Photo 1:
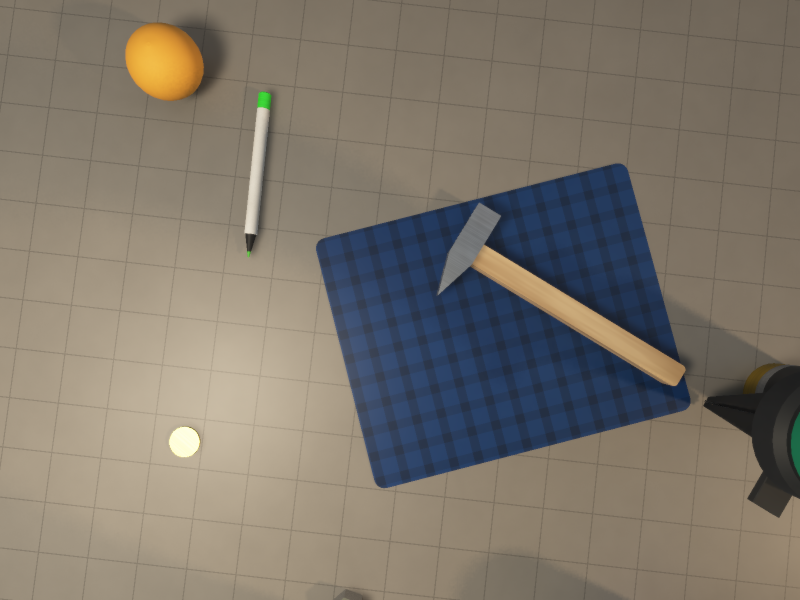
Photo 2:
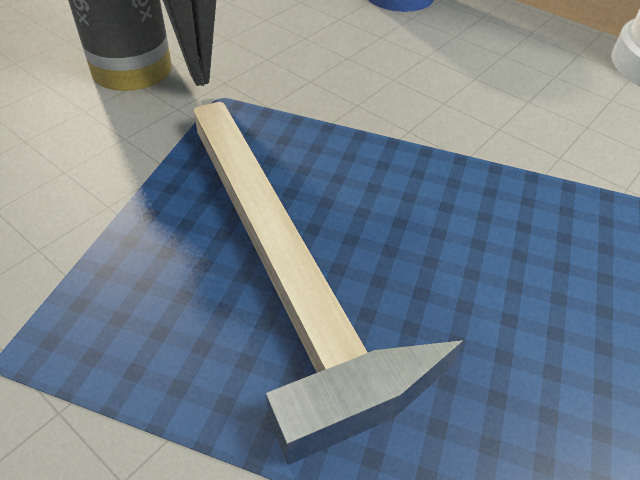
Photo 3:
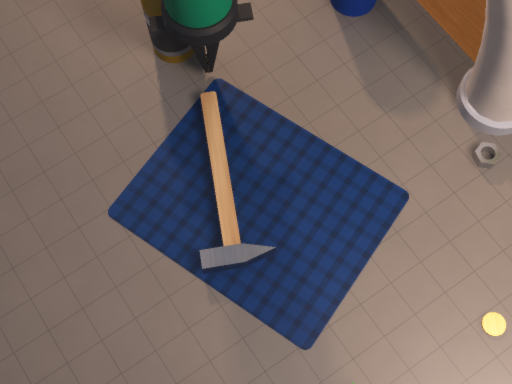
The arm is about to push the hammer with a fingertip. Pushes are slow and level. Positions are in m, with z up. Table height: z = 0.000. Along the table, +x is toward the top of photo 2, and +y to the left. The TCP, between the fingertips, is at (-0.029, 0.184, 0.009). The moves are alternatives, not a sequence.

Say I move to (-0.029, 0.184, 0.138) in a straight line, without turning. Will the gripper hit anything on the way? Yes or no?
No

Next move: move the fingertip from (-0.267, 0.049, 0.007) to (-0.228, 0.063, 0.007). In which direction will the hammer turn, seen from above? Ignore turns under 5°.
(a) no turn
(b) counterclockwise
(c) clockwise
b

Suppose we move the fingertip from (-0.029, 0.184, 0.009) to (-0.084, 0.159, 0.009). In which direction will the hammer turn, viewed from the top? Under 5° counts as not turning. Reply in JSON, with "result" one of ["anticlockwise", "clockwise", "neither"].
{"result": "neither"}

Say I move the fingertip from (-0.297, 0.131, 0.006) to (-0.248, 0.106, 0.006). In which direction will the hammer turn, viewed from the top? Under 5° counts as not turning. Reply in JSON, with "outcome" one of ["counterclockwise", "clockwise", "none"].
{"outcome": "none"}

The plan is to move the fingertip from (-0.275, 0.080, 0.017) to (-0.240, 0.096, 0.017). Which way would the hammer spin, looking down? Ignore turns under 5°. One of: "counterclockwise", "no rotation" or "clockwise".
no rotation

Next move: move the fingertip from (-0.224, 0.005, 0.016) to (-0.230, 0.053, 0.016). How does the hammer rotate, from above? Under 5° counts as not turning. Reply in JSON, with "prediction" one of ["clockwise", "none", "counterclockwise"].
{"prediction": "none"}

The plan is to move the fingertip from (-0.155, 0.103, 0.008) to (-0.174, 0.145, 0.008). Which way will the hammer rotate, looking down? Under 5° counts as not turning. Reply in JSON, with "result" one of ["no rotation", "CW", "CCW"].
{"result": "CCW"}

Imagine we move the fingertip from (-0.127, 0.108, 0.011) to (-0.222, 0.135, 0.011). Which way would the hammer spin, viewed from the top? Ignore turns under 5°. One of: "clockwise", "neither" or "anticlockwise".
anticlockwise

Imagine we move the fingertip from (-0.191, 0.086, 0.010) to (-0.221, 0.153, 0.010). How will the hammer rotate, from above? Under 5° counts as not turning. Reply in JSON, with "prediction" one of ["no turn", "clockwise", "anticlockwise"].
{"prediction": "anticlockwise"}

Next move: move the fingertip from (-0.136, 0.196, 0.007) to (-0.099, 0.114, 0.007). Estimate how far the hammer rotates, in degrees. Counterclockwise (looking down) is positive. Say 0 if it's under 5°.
-22

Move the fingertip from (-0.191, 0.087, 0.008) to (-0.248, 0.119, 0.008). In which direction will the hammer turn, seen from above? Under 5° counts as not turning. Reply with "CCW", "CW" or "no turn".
CCW

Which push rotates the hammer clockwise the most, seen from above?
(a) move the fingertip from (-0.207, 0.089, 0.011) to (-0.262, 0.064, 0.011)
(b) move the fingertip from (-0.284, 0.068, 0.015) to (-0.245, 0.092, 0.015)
(a)
